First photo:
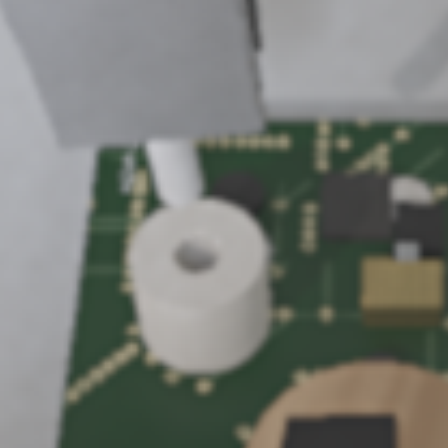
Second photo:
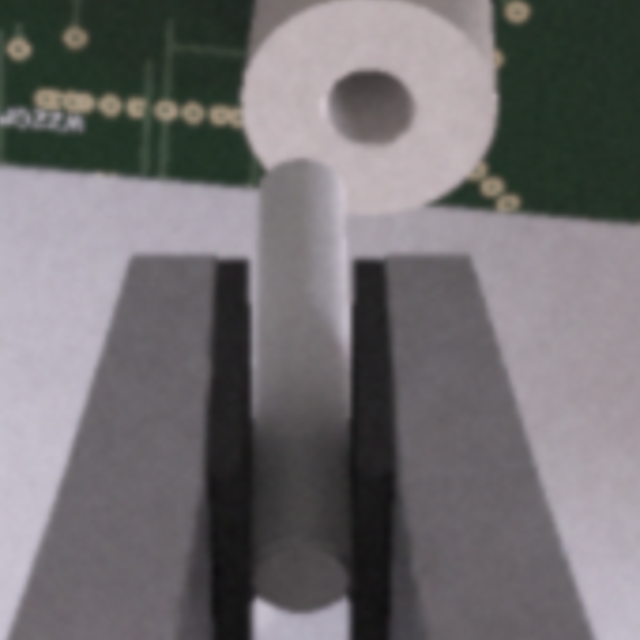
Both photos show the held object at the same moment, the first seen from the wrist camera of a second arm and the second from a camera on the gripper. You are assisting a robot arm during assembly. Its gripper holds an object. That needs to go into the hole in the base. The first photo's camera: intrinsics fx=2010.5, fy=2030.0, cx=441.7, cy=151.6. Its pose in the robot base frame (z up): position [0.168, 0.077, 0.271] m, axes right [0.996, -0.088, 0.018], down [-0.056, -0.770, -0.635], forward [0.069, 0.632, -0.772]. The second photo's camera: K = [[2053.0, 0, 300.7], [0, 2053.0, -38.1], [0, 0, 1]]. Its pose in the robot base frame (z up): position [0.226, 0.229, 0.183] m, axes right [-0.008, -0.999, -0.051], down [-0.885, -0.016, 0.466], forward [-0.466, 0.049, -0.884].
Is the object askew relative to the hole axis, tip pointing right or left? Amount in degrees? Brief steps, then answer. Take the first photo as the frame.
Tip at (181, 189)
10 mm back along its center line: (169, 141)
If it were straight, that would be at (174, 138)
The difference has a component of 5.3 px left
At about 8.34 px/mm, that's 5.3 / 8.34 = 0.6 mm
Its tail end leans asin(0.6 / 10) = 3° that way, so its tip points right
Answer: right, 3 deg
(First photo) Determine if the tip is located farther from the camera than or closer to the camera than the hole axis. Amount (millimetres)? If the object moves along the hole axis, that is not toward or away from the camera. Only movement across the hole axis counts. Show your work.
The first photo: tip at (181, 189), hole at (197, 253)
The second photo: tip at (301, 189), hole at (368, 108)
Let g be the gap along the axis, d the offset away from the first photo's camera, and s the offset to the right in the first photo
s ≈ -1.0 mm
In the first photo it looks 8.0 mm out along the axis: 0.6 g + 0.8 d = 8.0
In the second photo it looks -4.1 mm across the axis (right is positive): -0.99 d - 0.12 s = -4.1
Solving: g = 7.6 mm, d = 4.3 mm
Answer: farther, 4.3 mm
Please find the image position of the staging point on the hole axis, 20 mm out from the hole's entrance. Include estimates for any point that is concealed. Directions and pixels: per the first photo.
(184, 151)
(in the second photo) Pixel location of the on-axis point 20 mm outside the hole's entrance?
(361, 290)
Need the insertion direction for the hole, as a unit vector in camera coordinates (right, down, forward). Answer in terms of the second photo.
[0.05, -0.47, 0.88]
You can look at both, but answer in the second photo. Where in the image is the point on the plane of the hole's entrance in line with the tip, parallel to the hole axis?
(307, 124)
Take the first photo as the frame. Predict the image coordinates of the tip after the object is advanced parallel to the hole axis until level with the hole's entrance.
(186, 227)
